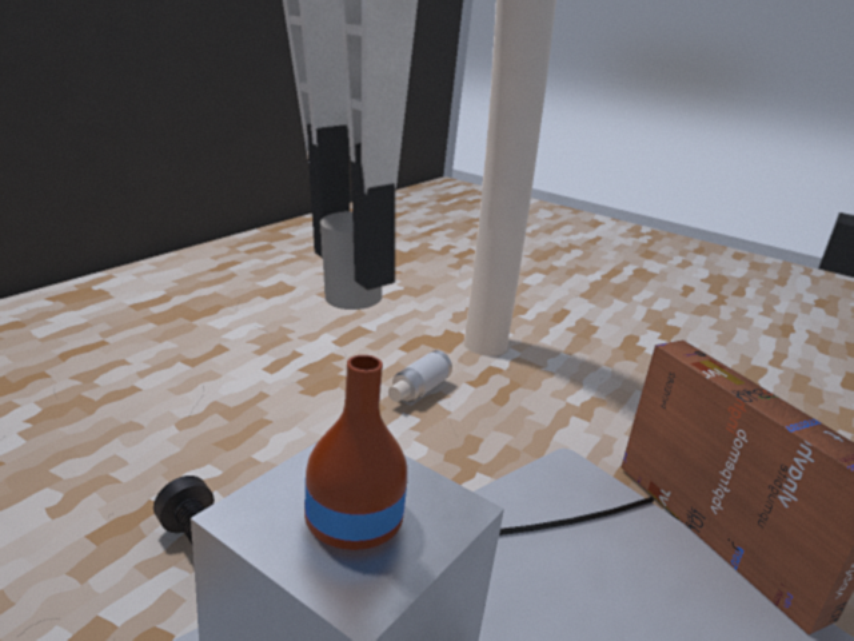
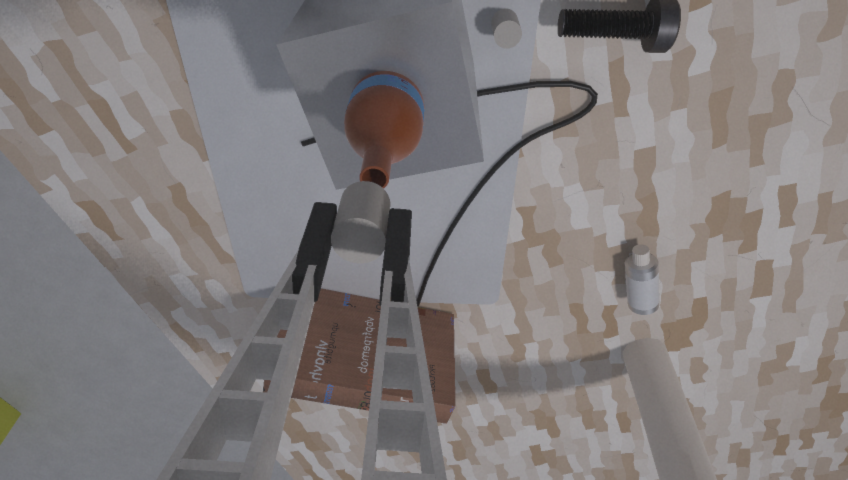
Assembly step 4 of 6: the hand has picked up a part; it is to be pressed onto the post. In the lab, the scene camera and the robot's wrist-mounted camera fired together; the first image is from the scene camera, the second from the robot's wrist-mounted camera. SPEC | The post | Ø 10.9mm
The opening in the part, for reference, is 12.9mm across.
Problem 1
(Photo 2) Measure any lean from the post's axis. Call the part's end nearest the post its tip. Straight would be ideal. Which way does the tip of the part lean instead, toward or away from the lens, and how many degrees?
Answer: Away from the lens, 5°
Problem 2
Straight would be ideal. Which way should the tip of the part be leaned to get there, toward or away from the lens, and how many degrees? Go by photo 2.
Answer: Toward the lens, 5°
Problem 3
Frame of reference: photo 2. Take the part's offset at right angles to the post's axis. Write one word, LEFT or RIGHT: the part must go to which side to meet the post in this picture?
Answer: RIGHT
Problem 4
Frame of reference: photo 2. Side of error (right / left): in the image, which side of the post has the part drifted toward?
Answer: Left
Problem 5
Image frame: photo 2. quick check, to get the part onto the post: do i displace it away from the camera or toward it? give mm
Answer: away from the camera, 5.5 mm
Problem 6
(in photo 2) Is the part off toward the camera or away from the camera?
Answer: toward the camera
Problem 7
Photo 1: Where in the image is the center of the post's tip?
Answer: [364, 362]
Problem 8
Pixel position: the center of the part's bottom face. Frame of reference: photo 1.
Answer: [353, 297]
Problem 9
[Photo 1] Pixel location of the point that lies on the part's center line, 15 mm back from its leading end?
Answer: [352, 247]
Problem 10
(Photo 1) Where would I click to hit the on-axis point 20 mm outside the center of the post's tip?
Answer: [369, 302]
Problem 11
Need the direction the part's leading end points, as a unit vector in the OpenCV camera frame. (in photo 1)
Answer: [-0.02, 0.88, 0.47]
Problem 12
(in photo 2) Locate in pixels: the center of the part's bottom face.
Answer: [365, 202]
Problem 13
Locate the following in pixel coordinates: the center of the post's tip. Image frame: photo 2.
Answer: [374, 179]
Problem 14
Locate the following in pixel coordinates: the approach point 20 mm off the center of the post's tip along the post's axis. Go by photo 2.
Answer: [368, 211]
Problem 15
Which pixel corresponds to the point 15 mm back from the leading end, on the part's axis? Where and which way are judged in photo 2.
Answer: [360, 227]
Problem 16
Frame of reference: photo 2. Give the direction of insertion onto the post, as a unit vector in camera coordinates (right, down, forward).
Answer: [0.03, -0.63, 0.77]
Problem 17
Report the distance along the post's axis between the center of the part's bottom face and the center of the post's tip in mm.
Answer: 22.8 mm
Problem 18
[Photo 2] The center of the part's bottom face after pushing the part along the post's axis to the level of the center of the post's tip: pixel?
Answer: [372, 165]
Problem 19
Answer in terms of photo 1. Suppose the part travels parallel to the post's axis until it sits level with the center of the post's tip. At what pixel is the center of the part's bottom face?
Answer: [349, 367]
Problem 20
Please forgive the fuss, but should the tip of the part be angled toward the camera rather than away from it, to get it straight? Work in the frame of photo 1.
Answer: Yes
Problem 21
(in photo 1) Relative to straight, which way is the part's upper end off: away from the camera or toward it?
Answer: Its upper end is off toward the camera.
